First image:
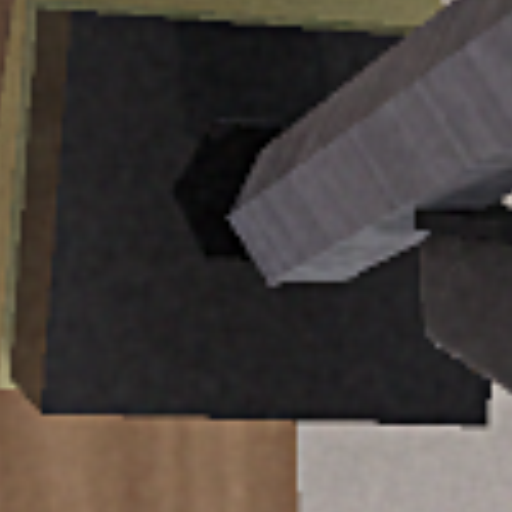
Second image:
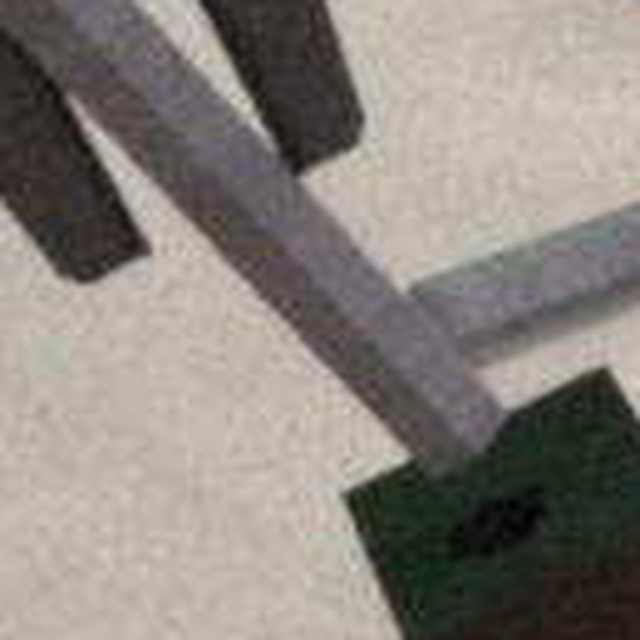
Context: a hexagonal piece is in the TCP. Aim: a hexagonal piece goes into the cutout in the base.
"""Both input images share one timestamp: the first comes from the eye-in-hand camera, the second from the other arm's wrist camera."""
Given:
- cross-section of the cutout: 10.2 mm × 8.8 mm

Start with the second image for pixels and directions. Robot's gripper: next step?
Tilt the hexagonal piece's back end 15° right, pivoting on its leading end. Twist it 4° clockwise, as seen from its back end. Shift the hexagonal piece 1 mm left and 1 mm closer to the camera. Then slide it straight in.
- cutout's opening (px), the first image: [251, 192]
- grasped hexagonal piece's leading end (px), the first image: [302, 215]
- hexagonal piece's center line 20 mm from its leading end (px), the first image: [398, 153]
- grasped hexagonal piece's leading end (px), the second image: [462, 434]
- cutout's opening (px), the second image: [496, 522]
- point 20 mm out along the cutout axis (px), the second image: [396, 325]
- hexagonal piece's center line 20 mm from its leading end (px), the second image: [305, 265]
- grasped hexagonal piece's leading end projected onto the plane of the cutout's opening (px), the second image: [501, 511]
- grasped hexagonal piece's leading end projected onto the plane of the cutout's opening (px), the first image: [272, 205]
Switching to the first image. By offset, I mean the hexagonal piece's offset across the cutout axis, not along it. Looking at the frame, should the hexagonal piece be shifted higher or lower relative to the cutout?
Higher
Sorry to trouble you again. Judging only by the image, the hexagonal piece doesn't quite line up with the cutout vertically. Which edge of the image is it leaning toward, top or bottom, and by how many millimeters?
Bottom, 1 mm
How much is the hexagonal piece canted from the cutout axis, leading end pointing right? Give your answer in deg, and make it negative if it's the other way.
-1
